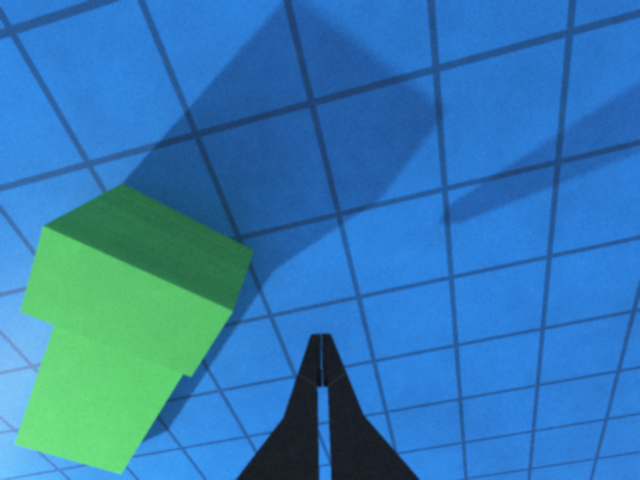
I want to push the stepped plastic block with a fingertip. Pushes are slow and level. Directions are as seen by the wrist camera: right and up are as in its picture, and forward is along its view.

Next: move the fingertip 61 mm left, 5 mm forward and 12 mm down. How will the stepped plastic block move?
It slides along with almost no turn.

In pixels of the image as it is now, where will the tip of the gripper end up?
(167, 364)

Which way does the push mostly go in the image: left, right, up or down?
left

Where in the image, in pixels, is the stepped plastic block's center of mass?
(126, 344)

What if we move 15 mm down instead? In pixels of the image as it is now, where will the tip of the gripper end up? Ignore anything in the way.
(321, 378)

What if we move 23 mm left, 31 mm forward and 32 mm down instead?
(274, 383)

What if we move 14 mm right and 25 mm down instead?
(356, 403)

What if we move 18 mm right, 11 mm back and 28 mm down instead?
(372, 428)

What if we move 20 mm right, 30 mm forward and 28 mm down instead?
(362, 376)
